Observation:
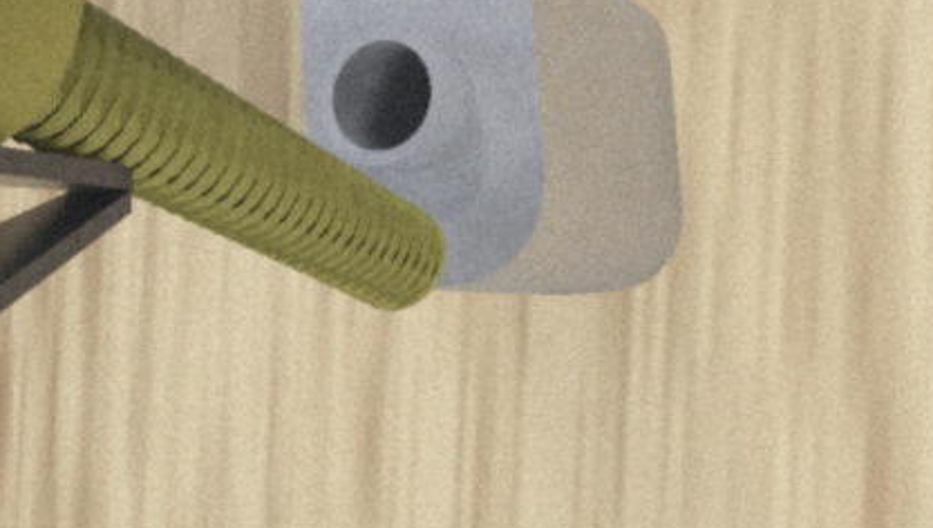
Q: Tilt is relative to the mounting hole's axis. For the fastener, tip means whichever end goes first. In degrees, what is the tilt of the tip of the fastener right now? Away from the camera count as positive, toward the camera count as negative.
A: -4.1°

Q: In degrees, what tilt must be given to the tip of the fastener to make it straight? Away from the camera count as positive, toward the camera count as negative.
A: +4.1°

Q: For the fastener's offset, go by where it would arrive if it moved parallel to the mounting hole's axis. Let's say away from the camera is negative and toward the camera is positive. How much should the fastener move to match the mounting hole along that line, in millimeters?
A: -6.5 mm

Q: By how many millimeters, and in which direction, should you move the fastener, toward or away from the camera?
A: 6.5 mm away from the camera

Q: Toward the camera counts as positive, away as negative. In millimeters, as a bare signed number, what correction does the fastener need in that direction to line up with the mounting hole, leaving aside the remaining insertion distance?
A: -6.5

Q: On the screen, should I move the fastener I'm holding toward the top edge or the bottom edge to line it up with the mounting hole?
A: top

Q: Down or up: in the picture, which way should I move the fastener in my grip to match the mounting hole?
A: up

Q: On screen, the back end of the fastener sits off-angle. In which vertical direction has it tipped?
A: Up

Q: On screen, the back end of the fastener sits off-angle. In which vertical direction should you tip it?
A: Down

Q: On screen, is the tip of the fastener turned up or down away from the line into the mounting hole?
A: down
